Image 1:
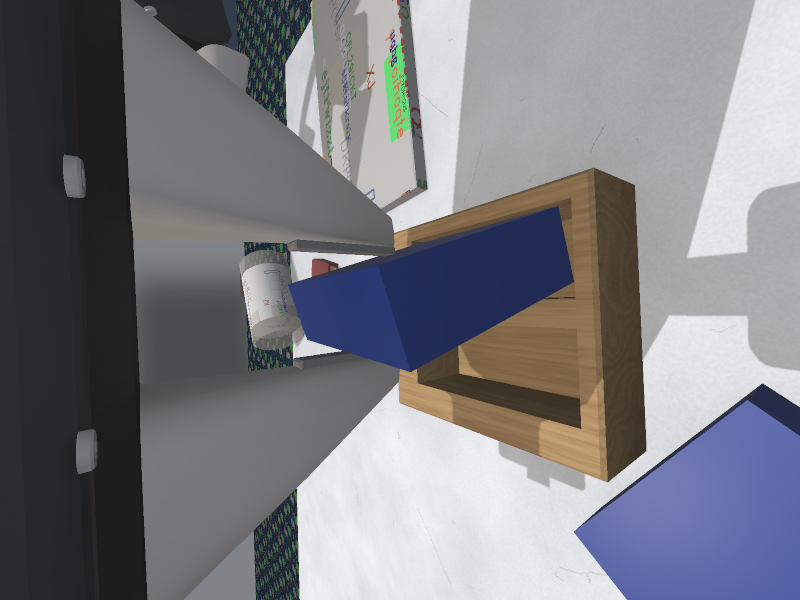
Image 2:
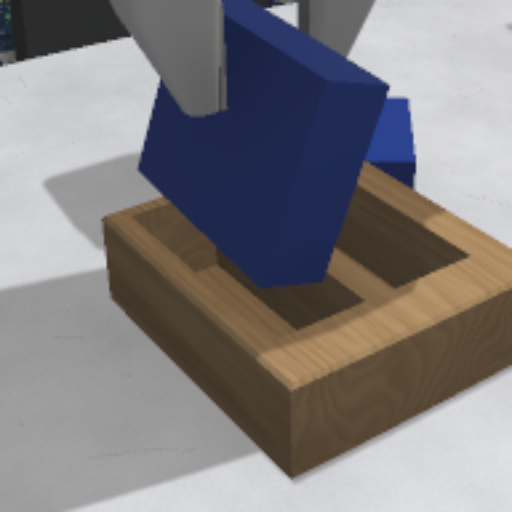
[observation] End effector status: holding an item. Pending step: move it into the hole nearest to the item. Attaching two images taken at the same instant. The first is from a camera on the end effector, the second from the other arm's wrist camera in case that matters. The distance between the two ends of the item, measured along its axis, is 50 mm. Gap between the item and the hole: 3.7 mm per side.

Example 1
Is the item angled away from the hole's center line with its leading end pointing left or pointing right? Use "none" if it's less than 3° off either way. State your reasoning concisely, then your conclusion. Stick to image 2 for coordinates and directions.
Leading end at [224, 223]
50 mm back along its center line: [280, 33]
If it were straight, that would be at [217, 31]
The difference has a component of 63.2 px right
At about 4.39 px/mm, that's 63.2 / 4.39 = 14.4 mm
Its rear end leans asin(14.4 / 50) = 17° that way, so its leading end points left
=> Left
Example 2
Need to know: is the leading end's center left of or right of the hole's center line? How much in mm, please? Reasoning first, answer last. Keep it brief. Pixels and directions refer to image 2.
Leading end at [224, 223], hole at [240, 255]
Gap along the axis ≈ 6.3 mm
Pushed straight in, it lands at [224, 244]
Its miss has a component of 14.6 px left
Scale that way ≈ 4.02 px/mm
Offset = 14.6 / 4.02 = 3.6 mm
=> Left, 3.6 mm
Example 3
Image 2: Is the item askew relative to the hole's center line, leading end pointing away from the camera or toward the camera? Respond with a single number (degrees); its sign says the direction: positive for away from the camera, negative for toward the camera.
-5
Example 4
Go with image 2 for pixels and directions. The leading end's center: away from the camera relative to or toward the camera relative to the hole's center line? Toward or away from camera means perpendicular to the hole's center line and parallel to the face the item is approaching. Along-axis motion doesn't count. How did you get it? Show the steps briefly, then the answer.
Image 2: leading end at [224, 223], hole at [240, 255]
Image 1: leading end at [476, 259], hole at [473, 262]
Let g be the gap along the axis, d the offset away from image 2's camera, and s the offset to the right in image 2
s ≈ -3.6 mm
In image 2 it looks 8.2 mm out along the axis: 0.85 g + 0.53 d = 8.2
In image 1 it looks -0.6 mm out along the axis: 0.66 g - 0.69 d + 0.29 s = -0.6
Solving: g = 6.3 mm, d = 5.4 mm
=> Away
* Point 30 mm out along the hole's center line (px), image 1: [402, 259]
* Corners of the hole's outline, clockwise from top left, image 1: [411, 241], [571, 197], [575, 298], [414, 303]
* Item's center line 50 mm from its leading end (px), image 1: [330, 315]
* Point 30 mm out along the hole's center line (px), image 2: [236, 146]
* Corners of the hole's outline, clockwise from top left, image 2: [130, 216], [213, 188], [366, 301], [273, 340]
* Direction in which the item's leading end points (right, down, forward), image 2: [-0.30, 0.86, 0.40]
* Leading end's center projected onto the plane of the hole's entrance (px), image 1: [489, 259]
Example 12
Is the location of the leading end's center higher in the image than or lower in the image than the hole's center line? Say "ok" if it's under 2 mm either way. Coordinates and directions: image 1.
ok
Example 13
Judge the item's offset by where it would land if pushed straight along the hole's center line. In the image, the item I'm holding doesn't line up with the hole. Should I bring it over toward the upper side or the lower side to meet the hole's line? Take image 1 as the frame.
lower
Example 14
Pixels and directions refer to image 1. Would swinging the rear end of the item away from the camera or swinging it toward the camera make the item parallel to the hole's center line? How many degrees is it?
Toward, 2°
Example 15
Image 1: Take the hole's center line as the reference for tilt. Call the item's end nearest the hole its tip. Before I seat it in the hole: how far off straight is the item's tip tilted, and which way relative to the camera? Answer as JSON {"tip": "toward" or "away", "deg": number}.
{"tip": "toward", "deg": 2}
